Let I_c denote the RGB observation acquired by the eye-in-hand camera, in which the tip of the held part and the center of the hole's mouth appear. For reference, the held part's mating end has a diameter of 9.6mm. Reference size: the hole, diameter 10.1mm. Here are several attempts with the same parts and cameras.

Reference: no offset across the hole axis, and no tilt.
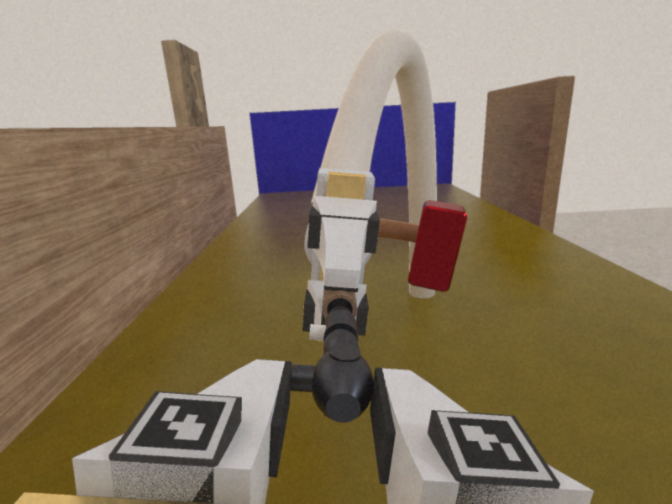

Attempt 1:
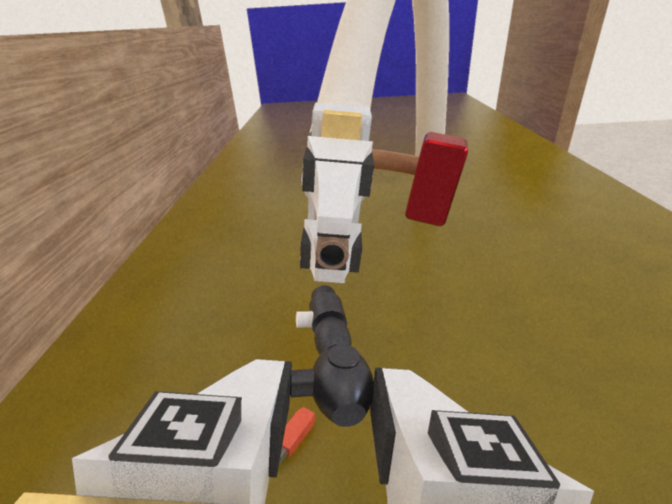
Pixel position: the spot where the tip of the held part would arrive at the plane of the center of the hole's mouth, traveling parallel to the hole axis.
(325, 263)
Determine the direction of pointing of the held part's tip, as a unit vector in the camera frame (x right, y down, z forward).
[-0.15, -0.48, 0.86]
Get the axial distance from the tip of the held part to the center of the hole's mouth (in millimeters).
24.3 mm
